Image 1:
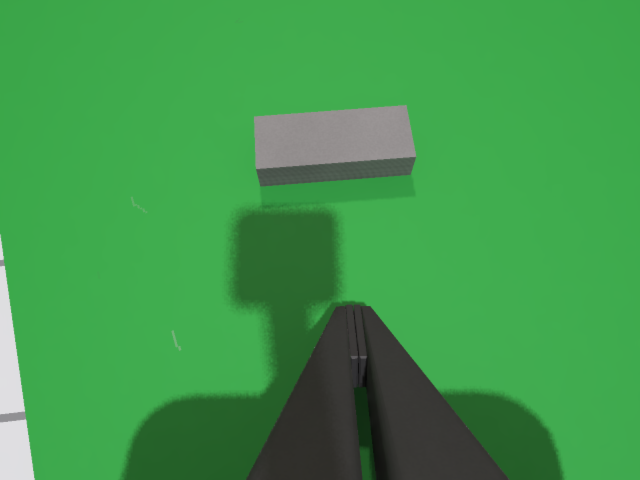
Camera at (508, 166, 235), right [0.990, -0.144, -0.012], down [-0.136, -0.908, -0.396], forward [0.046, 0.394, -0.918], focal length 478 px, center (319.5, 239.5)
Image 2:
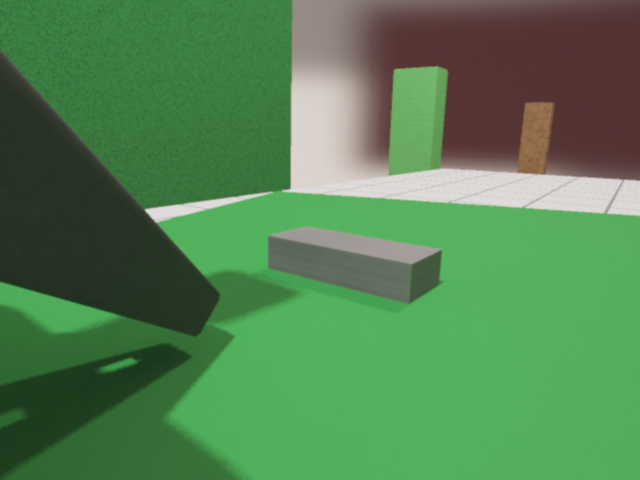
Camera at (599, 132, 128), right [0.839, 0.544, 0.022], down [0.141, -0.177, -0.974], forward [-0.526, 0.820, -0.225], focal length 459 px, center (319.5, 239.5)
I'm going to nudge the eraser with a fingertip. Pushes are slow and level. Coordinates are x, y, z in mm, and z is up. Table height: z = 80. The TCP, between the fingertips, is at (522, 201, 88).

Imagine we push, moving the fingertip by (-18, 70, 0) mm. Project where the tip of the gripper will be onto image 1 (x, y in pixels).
(272, 140)

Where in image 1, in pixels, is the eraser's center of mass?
(333, 146)

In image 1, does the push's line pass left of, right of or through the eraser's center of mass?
Left of it

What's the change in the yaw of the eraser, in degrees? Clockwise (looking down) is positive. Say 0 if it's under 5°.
29
